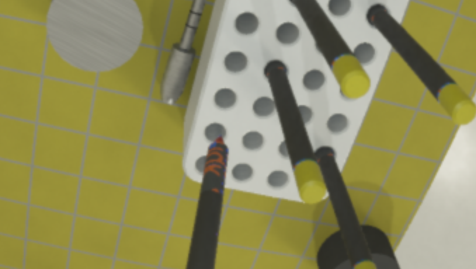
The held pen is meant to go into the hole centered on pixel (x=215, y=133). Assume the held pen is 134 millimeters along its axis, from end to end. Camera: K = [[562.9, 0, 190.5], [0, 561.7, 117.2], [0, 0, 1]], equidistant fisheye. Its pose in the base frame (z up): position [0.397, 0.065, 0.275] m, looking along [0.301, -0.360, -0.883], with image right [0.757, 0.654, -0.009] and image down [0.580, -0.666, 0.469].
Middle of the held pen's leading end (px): (220, 135)
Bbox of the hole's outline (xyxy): [204, 123, 226, 142]
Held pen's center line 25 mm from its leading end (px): (215, 167)
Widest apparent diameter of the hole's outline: 22 px
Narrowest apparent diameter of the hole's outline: 19 px
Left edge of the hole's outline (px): (204, 134)
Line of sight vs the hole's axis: 30°
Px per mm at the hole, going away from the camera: 1.8
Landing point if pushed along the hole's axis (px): (218, 109)
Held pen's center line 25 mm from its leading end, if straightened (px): (222, 167)

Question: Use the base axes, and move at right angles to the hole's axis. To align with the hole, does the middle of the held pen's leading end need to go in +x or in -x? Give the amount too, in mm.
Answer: +x, 7.3 mm

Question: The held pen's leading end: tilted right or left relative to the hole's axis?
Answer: Right

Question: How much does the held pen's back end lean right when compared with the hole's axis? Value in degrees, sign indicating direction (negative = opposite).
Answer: -6

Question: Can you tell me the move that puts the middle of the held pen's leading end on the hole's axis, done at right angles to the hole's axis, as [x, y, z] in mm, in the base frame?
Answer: [7.3, -10.3, 0.0]

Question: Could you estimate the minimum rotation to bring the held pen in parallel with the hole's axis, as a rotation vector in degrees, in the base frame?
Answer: [-4, 5, 0]

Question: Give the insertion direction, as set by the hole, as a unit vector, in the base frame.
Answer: [0.00, 0.00, -1.00]

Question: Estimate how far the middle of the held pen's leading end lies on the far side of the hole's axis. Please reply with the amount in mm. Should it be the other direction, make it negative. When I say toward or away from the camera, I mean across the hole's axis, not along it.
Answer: -12.4

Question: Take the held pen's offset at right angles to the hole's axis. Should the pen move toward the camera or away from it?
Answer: away
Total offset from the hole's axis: 12.6 mm
